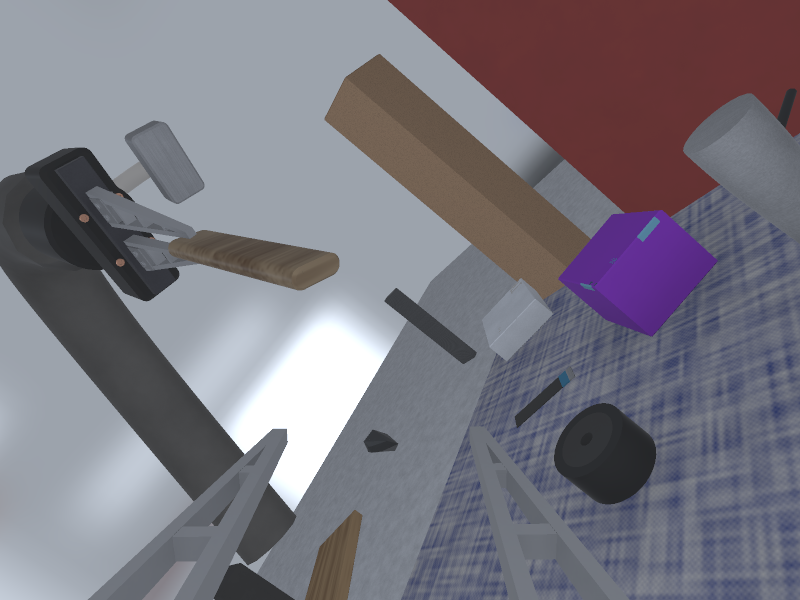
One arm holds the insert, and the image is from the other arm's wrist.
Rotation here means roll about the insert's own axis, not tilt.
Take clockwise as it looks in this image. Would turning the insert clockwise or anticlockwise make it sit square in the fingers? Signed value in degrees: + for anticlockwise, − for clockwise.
16
